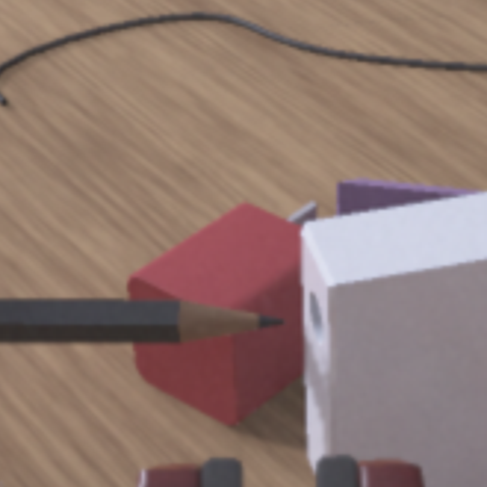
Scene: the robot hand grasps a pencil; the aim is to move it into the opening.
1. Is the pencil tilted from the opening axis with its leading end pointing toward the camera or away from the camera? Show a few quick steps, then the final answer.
If it were straight, the pencil would be seen about 80° from end-on
It's seen about 93° from end-on
Its tail end leans 93 - 80 = 13° away from the camera, so its leading end points toward the camera
Final answer: toward

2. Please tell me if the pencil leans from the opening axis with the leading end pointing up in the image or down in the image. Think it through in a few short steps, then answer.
Leading end at (284, 321)
50 mm back along its center line: (22, 321)
If it were straight, that would be at (21, 367)
The difference has a component of 46.0 px up in the image
At about 5.32 px/mm, that's 46.0 / 5.32 = 8.6 mm
Its tail end leans asin(8.6 / 50) = 10° that way, so its leading end points down in the image
Final answer: down
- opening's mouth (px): (316, 317)
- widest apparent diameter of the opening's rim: 52 px
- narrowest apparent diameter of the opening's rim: 10 px
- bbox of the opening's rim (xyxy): [309, 291, 323, 343]
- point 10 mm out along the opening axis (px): (264, 326)
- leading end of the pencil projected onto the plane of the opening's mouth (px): (316, 316)
